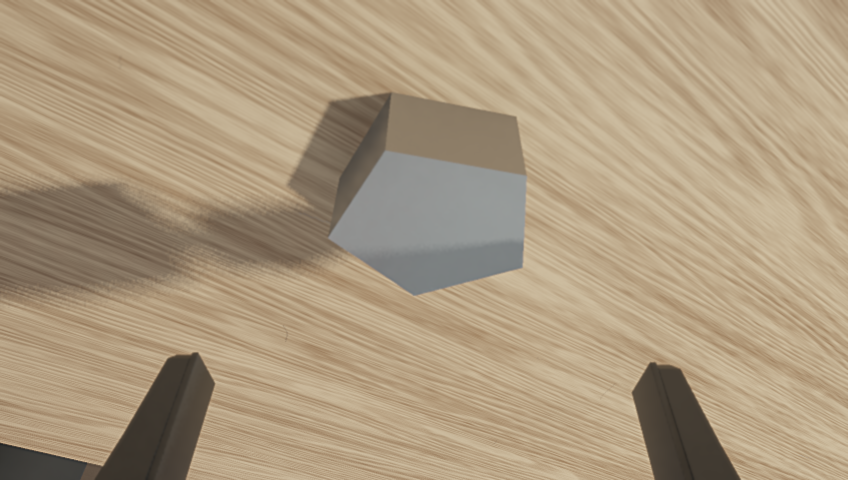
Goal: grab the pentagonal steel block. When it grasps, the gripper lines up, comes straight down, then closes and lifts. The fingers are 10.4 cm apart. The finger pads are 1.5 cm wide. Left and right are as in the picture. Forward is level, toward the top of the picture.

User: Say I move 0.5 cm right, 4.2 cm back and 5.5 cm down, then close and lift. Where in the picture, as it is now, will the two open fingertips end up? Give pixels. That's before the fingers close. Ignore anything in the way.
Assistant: [297, 291] and [580, 297]

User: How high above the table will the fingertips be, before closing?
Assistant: 1.5 cm

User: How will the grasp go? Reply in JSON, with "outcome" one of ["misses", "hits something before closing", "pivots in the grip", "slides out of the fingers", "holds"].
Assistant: {"outcome": "misses"}
